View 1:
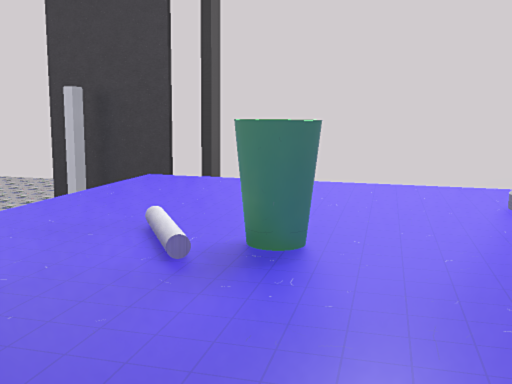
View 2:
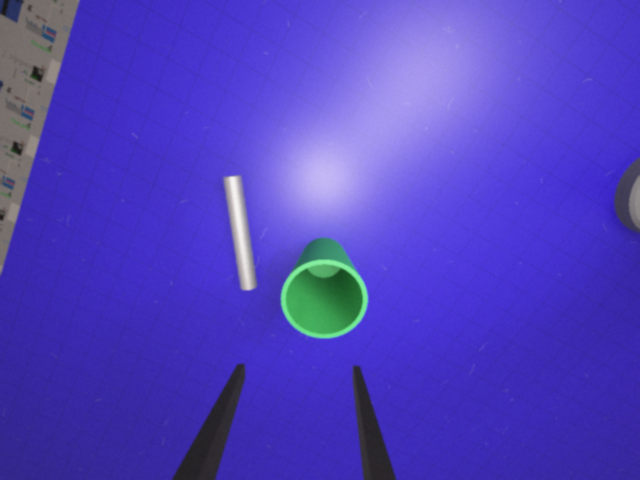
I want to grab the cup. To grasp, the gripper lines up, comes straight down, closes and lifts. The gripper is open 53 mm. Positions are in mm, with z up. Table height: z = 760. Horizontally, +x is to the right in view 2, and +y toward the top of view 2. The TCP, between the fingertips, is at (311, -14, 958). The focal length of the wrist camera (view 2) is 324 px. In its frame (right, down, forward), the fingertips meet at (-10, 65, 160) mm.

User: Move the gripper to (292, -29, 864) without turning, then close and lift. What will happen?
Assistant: The fingers miss it, and close on air.

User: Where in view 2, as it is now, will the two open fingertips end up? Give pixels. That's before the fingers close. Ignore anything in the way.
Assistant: (249, 306) and (317, 307)

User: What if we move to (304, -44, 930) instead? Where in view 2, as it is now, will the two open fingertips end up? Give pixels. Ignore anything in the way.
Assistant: (247, 380) and (335, 382)

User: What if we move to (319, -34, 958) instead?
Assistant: (262, 403) and (365, 404)
